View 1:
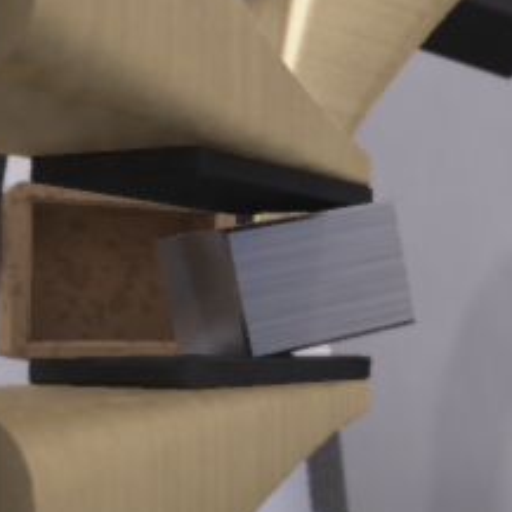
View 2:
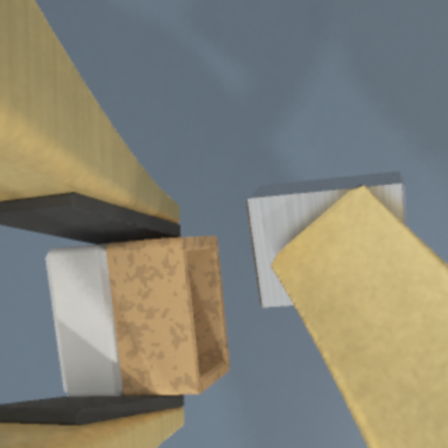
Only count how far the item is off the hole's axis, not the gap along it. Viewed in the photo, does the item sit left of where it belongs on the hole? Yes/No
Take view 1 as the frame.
No
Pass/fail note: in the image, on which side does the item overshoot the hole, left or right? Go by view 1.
Right
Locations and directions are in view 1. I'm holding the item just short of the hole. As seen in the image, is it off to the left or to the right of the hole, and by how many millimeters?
To the right, 10.3 mm
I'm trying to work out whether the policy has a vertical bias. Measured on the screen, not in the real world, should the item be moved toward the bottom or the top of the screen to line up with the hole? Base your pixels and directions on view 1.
Top
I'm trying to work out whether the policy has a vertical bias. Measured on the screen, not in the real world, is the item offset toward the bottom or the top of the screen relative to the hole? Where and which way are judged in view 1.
Bottom
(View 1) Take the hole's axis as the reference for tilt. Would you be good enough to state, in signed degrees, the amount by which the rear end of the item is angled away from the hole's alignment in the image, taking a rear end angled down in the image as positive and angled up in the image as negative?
+1.5°
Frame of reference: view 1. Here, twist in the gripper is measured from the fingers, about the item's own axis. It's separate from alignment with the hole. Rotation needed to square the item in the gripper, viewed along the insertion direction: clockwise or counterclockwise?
Clockwise
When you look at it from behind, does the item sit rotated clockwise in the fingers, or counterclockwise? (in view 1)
counterclockwise
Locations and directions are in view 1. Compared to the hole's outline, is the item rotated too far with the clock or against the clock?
against
